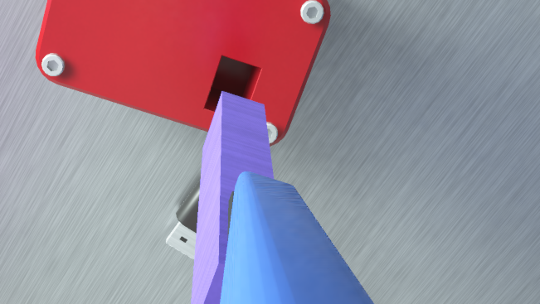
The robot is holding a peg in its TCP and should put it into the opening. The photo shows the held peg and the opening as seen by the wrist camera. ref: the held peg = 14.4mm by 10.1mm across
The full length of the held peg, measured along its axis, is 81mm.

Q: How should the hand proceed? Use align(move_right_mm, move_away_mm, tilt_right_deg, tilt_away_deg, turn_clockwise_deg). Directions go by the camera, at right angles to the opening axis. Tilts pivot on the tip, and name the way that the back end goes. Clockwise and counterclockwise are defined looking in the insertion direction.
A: align(-0.2, -0.1, 0, 0, 0)
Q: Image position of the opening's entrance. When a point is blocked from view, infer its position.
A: x=232, y=89
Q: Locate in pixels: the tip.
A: x=233, y=126
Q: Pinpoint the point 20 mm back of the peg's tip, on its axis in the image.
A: x=233, y=157
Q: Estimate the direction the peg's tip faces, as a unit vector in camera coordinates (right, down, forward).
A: [-0.01, -0.43, 0.90]
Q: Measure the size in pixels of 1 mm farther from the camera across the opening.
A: 3.7
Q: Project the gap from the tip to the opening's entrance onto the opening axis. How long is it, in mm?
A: 29.5 mm
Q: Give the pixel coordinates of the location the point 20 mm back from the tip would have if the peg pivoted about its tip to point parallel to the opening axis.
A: x=233, y=157
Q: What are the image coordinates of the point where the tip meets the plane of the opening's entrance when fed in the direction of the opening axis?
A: x=233, y=89
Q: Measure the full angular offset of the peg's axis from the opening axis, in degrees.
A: 0
